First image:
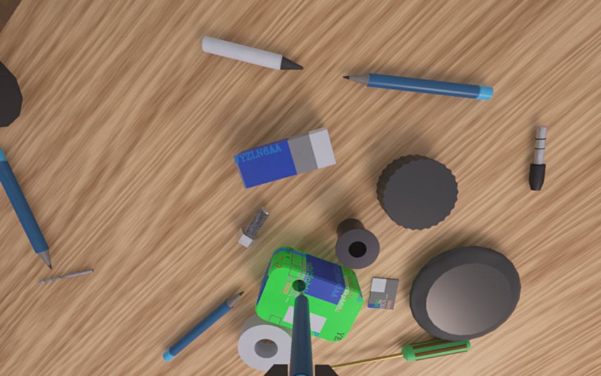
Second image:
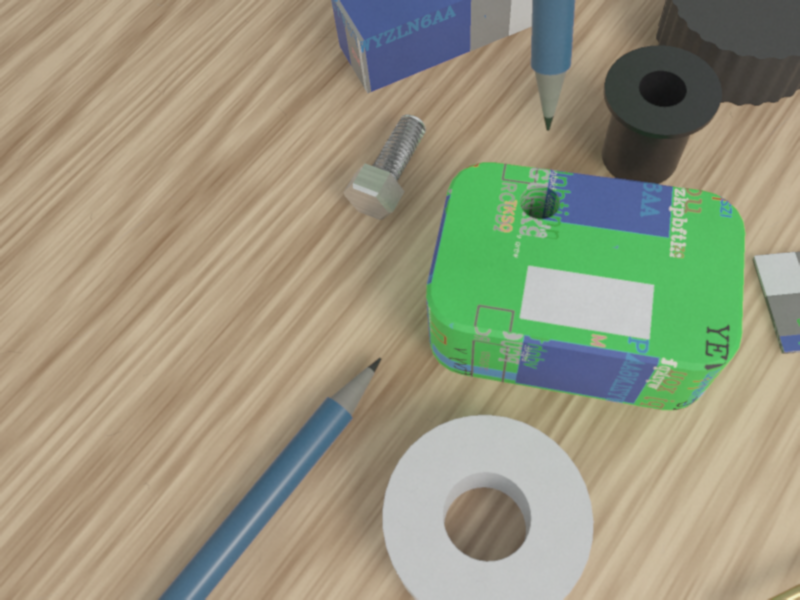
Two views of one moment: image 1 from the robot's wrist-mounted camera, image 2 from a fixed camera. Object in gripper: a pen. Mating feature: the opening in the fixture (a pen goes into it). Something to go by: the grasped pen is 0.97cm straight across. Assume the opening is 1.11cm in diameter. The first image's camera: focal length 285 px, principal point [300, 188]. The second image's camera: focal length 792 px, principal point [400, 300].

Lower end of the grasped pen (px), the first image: [301, 292]
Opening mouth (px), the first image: [299, 285]
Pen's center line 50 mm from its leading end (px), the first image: [301, 324]
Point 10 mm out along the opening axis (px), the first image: [298, 293]
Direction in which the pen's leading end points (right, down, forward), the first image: [0.01, 0.02, 1.00]
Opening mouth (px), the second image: [539, 202]
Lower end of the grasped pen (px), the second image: [548, 129]
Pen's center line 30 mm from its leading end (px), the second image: [552, 21]
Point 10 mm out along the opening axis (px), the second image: [543, 181]
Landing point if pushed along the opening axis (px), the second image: [540, 175]
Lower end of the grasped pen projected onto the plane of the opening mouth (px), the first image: [301, 276]
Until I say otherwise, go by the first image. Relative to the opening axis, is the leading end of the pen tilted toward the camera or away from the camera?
Away
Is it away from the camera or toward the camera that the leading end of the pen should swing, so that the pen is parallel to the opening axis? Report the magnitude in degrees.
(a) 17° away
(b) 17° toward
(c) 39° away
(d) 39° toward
b
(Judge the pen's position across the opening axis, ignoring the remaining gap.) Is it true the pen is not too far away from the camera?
Yes
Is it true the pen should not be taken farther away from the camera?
No
